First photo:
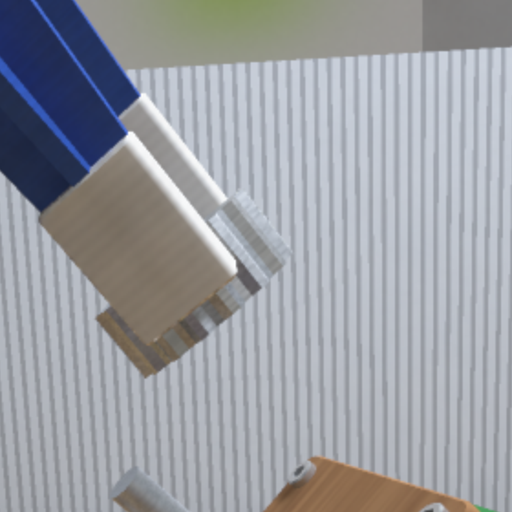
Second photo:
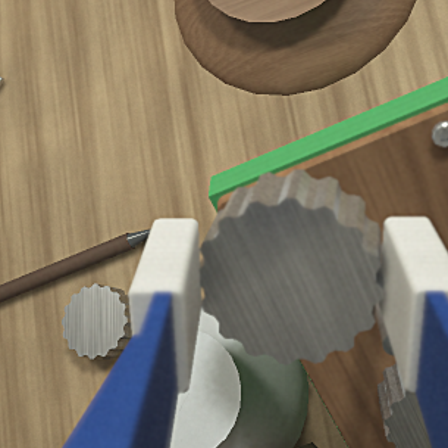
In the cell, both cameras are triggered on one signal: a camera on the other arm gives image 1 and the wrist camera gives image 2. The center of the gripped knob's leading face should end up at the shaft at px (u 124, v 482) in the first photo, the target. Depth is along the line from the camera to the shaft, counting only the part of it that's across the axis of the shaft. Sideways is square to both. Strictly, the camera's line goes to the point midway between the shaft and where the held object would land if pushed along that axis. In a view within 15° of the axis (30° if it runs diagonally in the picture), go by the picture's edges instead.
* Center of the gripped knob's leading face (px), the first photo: (216, 315)
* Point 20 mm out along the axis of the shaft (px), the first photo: (33, 404)
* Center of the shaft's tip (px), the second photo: (399, 343)
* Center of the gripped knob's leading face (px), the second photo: (295, 250)
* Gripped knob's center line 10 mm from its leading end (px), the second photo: (289, 276)
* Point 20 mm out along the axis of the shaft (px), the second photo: (417, 413)
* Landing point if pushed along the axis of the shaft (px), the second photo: (294, 240)
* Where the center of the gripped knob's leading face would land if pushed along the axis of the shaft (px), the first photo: (232, 330)
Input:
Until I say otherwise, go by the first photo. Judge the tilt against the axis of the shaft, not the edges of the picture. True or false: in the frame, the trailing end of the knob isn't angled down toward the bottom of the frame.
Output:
True
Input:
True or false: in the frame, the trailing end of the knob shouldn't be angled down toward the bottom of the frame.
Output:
False
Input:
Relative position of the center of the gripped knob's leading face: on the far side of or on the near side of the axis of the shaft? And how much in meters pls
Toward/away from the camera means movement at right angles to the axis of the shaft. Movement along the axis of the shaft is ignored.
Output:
Far side, 0.0139 m
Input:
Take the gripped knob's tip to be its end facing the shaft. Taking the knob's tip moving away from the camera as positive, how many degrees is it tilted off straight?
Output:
-6.9°
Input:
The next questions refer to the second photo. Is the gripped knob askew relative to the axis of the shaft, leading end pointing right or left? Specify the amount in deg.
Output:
Right, 7.5°
